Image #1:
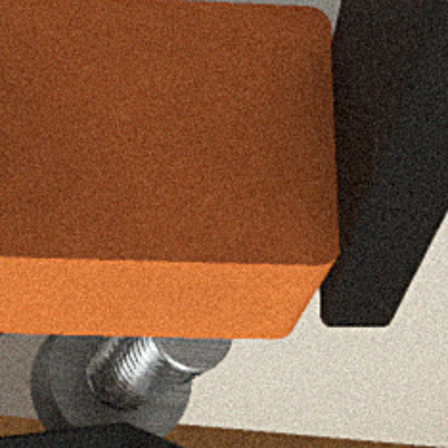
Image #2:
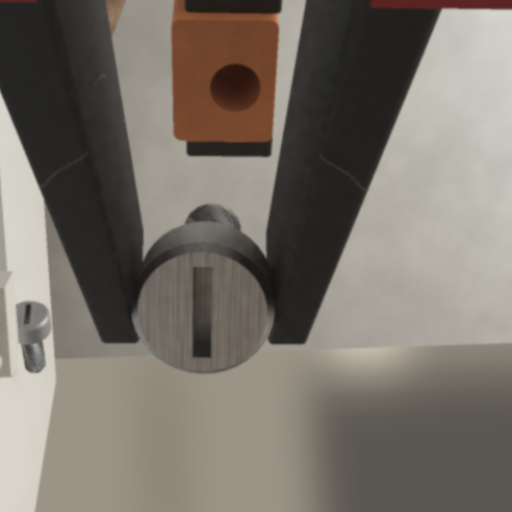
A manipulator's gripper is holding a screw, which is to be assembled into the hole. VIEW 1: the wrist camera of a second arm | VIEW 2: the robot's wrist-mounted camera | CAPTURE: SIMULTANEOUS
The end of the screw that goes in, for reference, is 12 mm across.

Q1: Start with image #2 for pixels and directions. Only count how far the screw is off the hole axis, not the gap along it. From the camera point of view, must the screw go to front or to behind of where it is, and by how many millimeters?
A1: To front, 9.2 mm
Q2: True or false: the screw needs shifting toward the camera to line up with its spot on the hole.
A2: True
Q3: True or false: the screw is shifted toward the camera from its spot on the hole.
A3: False
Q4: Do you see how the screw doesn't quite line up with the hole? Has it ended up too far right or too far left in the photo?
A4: It's ended up too far left.
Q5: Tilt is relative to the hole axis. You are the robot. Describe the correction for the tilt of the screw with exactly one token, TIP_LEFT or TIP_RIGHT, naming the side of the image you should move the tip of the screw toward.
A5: TIP_LEFT
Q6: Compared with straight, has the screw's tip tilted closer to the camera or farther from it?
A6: Farther from the camera.
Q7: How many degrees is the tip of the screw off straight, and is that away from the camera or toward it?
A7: 15°, away from the camera
